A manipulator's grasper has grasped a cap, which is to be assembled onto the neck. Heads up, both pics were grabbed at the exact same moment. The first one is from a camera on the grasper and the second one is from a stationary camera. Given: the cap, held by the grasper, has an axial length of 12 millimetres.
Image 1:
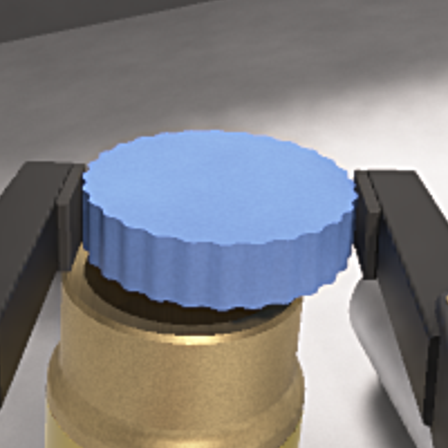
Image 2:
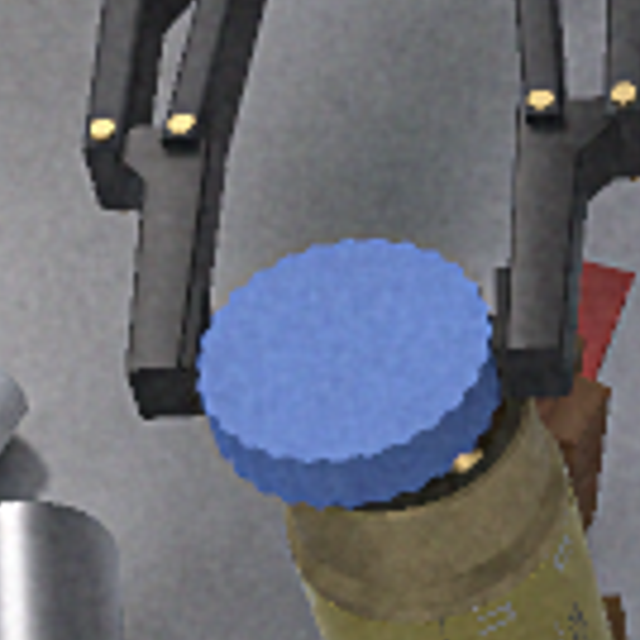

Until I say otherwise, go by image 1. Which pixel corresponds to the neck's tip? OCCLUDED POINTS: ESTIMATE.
(183, 269)
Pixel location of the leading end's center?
(217, 236)
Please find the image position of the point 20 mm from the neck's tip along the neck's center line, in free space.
(190, 175)
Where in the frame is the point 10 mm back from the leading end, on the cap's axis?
(219, 189)
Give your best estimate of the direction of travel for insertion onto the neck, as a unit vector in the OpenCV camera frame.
[-0.07, 0.95, 0.29]
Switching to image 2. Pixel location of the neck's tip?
(398, 412)
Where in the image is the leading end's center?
(356, 393)
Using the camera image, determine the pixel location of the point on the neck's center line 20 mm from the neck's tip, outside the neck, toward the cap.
(374, 336)
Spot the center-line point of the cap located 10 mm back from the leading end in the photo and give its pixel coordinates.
(345, 354)
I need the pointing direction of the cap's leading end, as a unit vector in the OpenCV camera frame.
[0.19, 0.71, 0.67]
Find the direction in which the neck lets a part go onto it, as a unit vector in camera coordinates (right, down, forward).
[0.21, 0.71, 0.67]
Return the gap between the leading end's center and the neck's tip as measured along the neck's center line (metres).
0.0071 m
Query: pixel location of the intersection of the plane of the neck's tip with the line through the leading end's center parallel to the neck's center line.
(364, 419)
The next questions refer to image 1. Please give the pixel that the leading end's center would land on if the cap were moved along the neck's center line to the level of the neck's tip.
(214, 269)
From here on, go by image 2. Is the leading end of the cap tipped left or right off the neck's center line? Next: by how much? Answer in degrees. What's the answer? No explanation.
Left, 2°
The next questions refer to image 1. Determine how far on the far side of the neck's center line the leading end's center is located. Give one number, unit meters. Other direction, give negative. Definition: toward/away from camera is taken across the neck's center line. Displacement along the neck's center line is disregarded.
0.0010
